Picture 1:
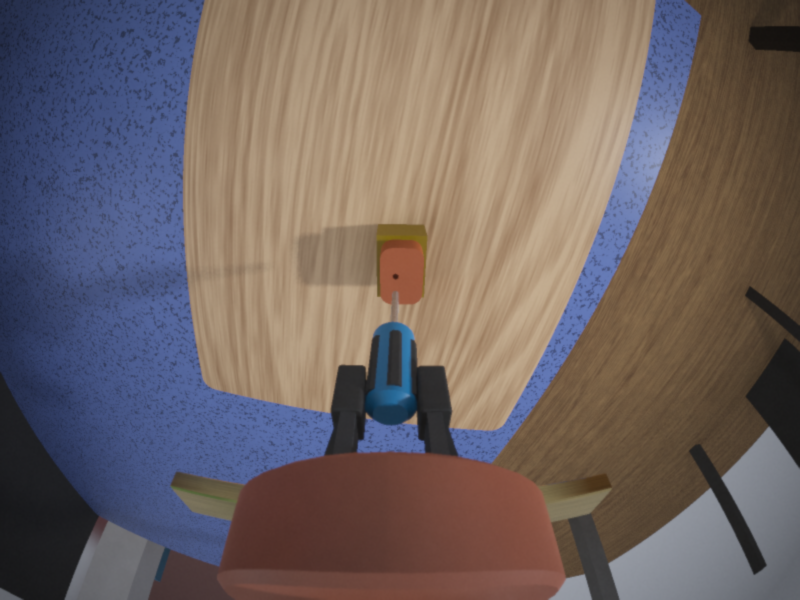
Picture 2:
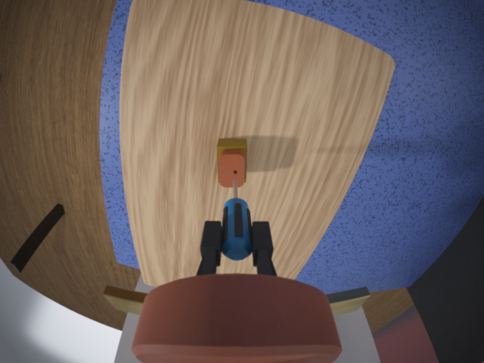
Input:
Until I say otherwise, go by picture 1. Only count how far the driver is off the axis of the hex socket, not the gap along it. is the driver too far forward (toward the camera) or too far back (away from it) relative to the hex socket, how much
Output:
too far back, 1 mm
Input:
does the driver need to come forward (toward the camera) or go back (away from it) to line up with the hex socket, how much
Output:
forward, 1 mm
